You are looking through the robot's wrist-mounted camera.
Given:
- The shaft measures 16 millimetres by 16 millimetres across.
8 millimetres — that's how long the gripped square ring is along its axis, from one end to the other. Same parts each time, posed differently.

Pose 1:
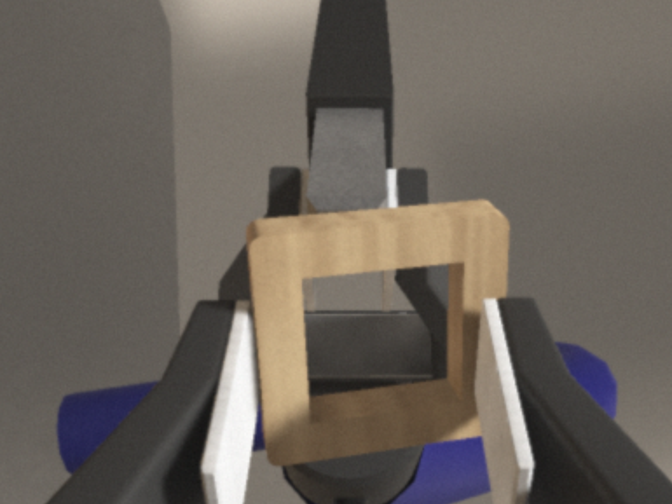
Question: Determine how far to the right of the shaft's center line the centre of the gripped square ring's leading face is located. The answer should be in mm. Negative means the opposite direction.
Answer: 5.2
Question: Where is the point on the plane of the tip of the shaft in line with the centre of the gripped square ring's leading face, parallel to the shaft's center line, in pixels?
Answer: (373, 236)
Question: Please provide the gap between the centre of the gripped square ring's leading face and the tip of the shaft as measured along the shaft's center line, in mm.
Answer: 28.7

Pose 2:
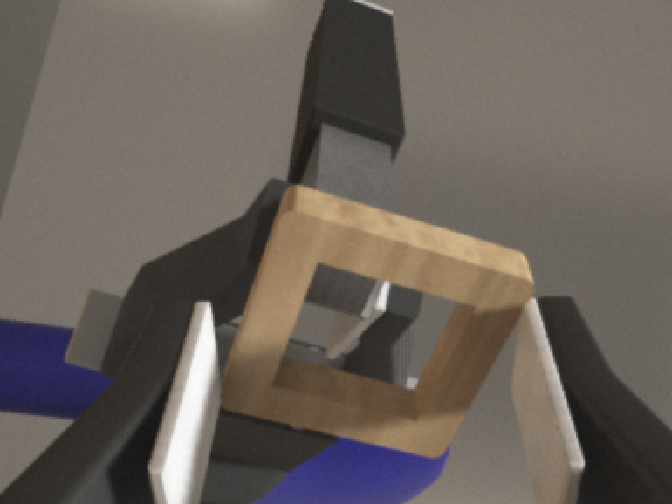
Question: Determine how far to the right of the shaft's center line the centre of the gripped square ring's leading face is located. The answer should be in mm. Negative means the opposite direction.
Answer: 5.1
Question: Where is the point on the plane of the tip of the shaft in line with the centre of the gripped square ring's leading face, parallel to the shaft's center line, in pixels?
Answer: (369, 287)
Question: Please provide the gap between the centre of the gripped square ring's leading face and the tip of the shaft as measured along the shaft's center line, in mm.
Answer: 8.9

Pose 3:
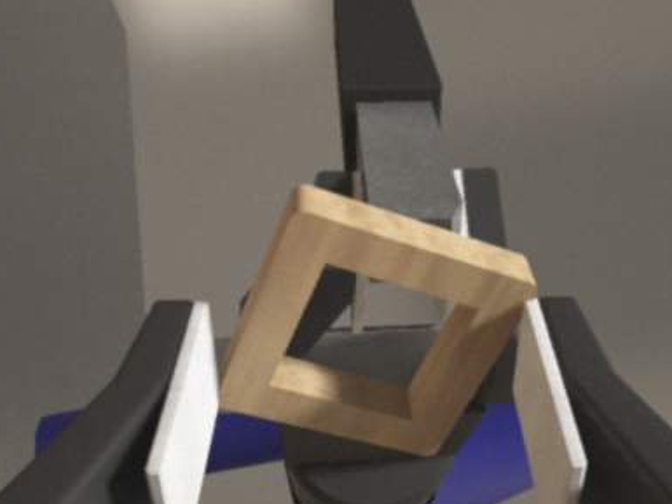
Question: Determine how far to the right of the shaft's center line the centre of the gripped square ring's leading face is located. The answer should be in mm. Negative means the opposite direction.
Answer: -9.6
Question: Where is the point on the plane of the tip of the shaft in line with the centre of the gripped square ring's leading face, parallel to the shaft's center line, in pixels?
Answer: (367, 296)
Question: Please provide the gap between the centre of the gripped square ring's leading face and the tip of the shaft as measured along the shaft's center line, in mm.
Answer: 5.8

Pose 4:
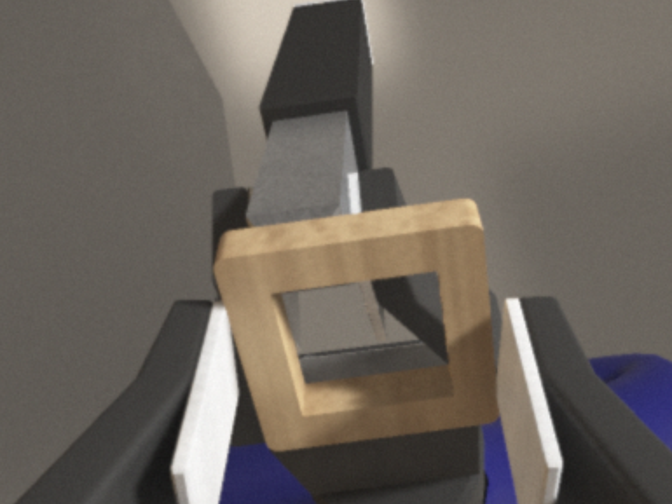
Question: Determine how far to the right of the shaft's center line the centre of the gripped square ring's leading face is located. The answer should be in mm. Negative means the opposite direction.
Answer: 11.6
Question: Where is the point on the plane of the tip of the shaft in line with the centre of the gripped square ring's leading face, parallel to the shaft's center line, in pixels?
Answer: (365, 304)
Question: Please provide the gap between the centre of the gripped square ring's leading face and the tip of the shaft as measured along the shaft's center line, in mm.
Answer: 3.8

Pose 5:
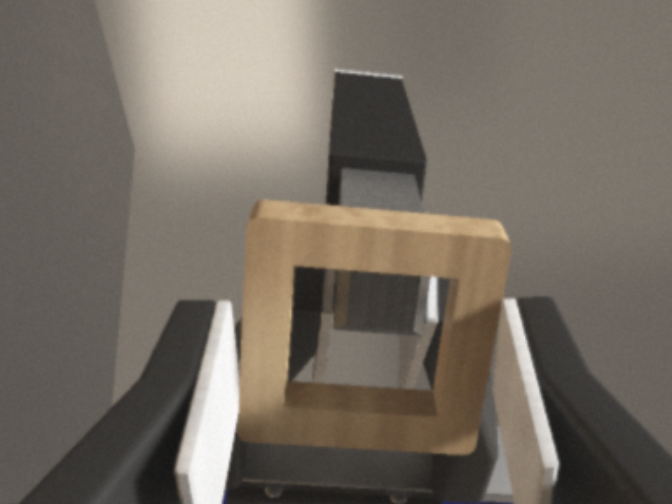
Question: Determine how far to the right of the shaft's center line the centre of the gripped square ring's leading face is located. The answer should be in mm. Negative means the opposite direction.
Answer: -2.9
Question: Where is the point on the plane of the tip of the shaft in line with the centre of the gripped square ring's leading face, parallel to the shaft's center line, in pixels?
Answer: (367, 318)
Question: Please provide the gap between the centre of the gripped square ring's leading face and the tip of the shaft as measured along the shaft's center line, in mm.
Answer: 0.8

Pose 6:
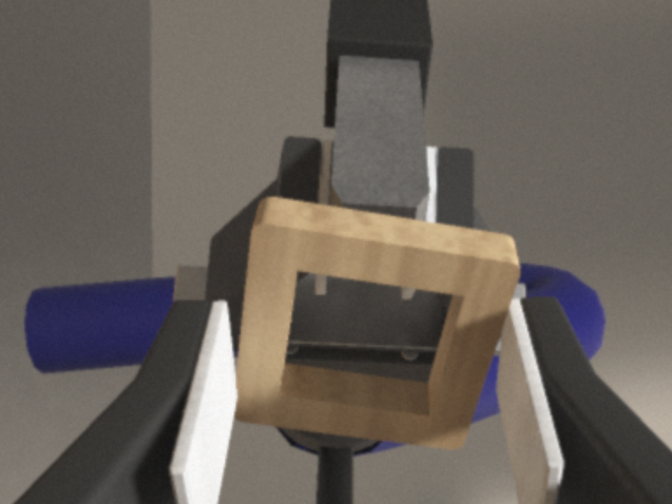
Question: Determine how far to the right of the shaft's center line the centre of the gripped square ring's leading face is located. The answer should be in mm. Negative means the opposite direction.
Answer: -1.5
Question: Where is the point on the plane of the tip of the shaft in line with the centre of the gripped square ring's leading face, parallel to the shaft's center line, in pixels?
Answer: (369, 294)
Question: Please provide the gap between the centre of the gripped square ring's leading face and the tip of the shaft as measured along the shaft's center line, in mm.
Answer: 5.6

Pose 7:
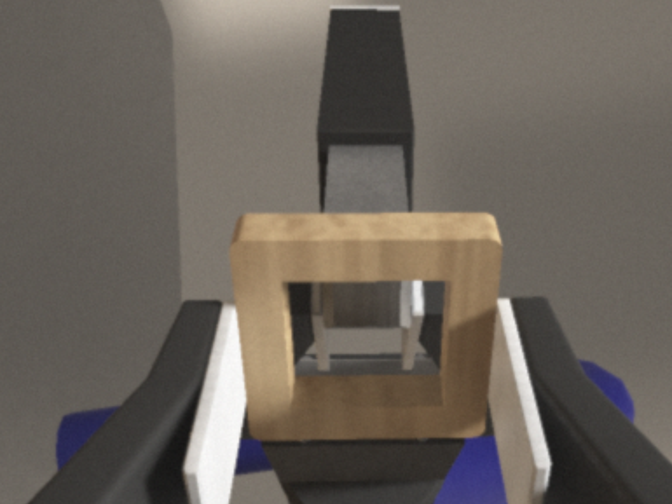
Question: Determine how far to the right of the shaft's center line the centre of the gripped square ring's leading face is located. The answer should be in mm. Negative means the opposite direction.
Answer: 0.0
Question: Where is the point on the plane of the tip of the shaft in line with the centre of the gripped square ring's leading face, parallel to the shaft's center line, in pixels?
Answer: (366, 299)
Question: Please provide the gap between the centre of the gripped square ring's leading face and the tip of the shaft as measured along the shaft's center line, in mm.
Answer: 5.1

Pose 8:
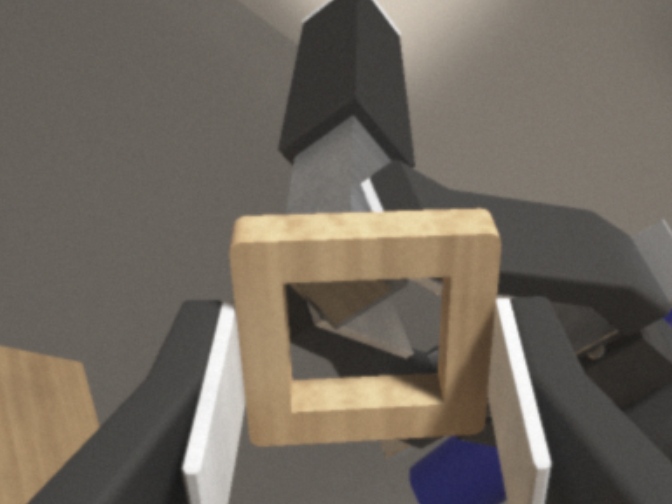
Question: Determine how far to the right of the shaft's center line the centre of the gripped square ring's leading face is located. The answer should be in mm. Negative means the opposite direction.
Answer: 3.9
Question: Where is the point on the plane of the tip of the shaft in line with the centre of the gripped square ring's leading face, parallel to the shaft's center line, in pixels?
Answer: (364, 311)
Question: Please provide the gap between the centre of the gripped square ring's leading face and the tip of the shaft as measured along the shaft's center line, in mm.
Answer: 1.7
